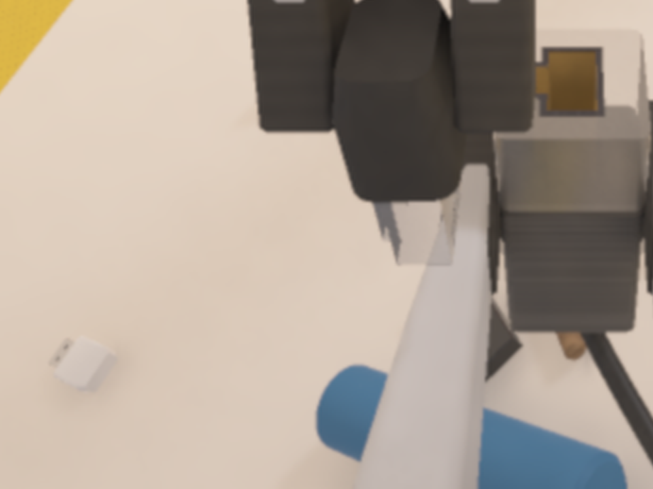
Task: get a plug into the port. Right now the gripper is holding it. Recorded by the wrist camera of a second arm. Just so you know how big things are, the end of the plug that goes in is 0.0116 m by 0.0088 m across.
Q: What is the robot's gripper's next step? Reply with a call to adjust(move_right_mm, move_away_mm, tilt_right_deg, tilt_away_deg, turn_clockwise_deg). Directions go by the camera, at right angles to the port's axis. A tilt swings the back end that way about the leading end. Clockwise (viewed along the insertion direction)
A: adjust(20.1, 23.2, 2, 1, 0)
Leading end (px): [430, 224]
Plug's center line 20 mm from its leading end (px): [407, 115]
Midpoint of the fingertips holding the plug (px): [405, 110]
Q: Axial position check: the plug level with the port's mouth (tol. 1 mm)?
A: Yes
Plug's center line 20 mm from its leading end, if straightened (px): [412, 113]
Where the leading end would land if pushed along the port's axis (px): [431, 226]
